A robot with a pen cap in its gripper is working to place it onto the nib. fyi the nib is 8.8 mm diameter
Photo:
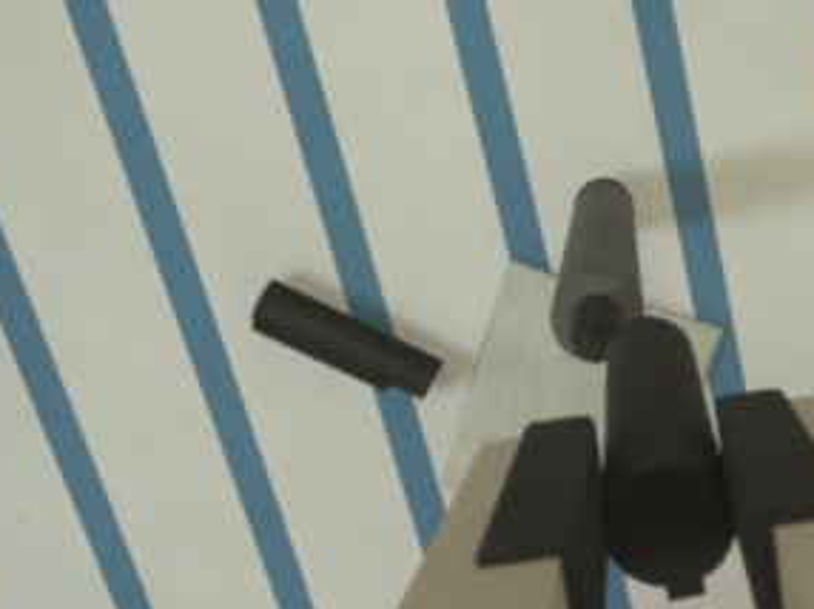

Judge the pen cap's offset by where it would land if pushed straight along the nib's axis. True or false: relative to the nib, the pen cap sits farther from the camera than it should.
False
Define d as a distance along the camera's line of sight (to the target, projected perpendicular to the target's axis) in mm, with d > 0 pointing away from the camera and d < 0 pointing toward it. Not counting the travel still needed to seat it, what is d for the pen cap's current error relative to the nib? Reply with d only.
-2.1
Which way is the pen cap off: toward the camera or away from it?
Toward the camera, 2.1 mm.
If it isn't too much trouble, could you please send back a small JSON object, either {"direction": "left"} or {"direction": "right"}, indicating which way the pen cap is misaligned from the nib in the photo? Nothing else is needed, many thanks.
{"direction": "right"}
